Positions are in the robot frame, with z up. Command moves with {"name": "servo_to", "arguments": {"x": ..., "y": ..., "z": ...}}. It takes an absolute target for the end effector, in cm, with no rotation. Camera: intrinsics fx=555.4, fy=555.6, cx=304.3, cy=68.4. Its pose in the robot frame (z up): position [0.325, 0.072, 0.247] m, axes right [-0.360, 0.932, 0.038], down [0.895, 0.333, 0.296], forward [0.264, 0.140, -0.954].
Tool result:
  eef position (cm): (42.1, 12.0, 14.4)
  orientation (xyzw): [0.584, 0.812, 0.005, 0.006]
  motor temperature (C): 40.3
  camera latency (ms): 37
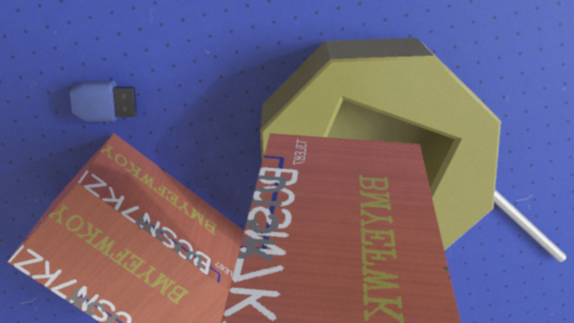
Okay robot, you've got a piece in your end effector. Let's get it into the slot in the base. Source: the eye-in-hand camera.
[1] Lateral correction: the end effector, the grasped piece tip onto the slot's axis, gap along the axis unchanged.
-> {"name": "servo_to", "arguments": {"x": 42.9, "y": 14.6, "z": 14.4}}
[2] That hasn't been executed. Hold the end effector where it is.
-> {"name": "servo_to", "arguments": {"x": 42.1, "y": 12.0, "z": 14.4}}
